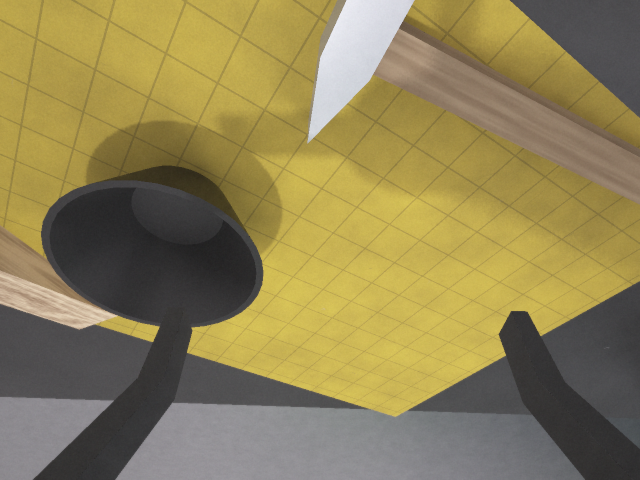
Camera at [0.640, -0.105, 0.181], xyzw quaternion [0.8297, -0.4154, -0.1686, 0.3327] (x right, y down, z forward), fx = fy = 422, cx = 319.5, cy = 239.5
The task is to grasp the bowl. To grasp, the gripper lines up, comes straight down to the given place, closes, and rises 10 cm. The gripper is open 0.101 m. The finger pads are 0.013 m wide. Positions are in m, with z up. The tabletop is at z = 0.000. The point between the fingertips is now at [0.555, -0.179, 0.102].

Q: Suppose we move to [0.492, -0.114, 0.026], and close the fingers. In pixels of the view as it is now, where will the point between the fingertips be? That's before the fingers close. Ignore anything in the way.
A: [147, 199]

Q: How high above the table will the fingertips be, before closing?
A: 0.026 m

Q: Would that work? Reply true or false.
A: true

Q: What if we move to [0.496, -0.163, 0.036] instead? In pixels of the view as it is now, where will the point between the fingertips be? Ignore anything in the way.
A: [241, 254]

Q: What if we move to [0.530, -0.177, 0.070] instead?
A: [301, 282]

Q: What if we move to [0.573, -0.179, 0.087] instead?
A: [379, 254]

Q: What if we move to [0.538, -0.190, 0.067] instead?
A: [336, 278]
